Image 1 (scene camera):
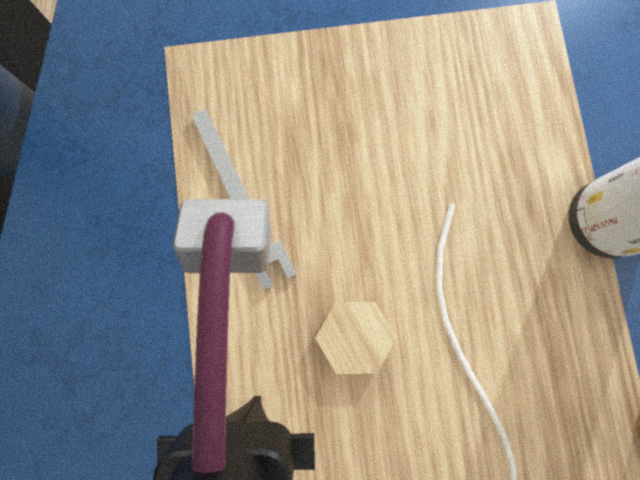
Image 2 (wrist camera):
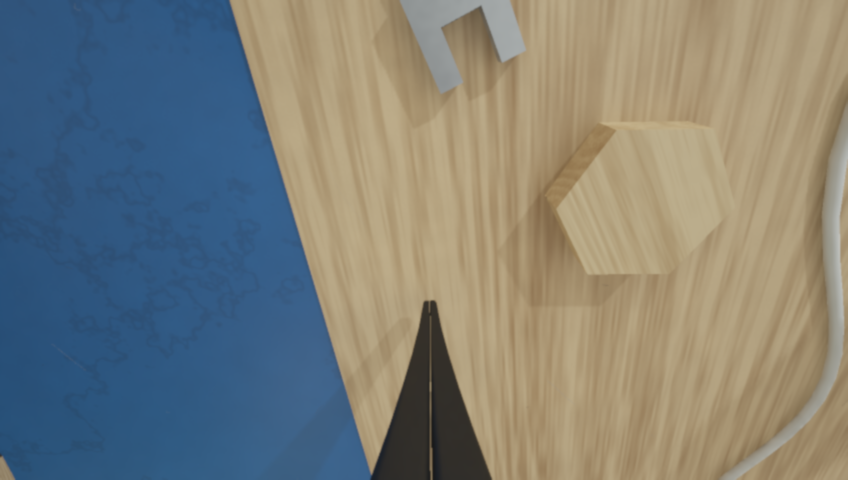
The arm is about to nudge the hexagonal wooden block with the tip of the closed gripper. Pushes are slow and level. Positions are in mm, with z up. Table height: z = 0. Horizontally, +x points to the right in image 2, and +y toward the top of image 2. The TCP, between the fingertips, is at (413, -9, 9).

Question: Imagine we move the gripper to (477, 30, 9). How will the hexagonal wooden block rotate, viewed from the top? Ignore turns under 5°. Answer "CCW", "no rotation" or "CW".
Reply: no rotation

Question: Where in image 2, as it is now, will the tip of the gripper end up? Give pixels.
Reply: (597, 221)

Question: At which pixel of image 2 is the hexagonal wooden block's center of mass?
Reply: (635, 200)
